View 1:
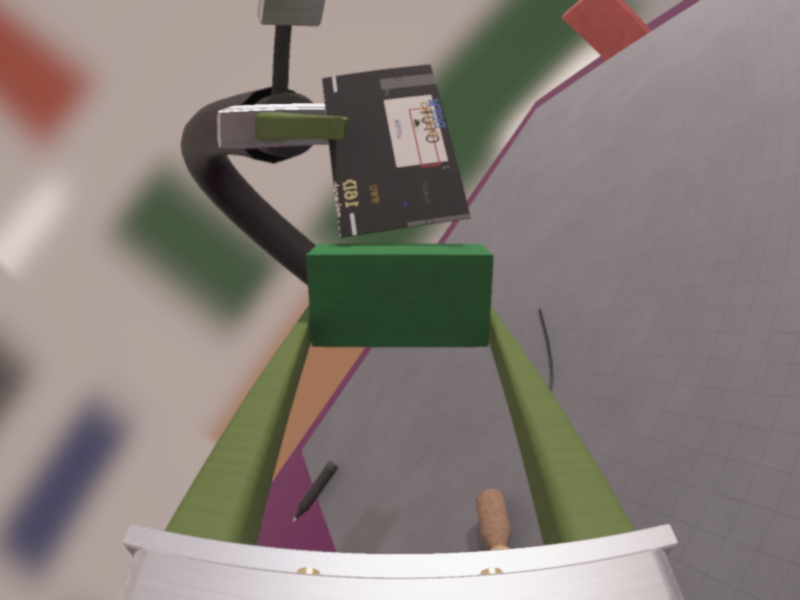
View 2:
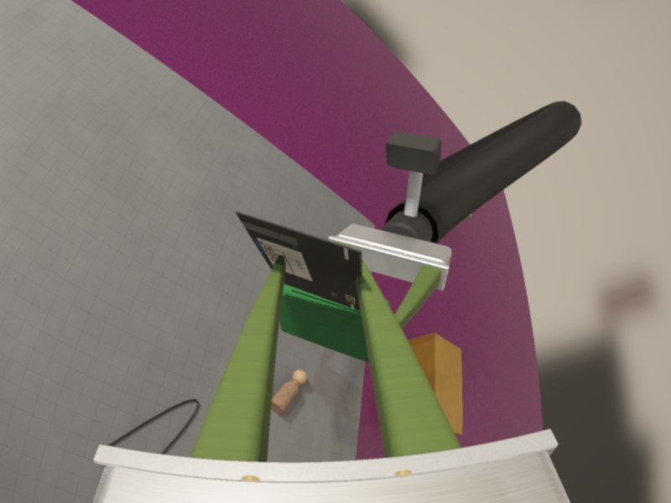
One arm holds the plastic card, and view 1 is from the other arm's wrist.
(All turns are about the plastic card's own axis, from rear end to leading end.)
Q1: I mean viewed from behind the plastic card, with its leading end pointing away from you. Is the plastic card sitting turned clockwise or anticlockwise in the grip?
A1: Clockwise
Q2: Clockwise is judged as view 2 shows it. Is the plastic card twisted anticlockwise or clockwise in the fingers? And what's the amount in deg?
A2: 23.7° clockwise
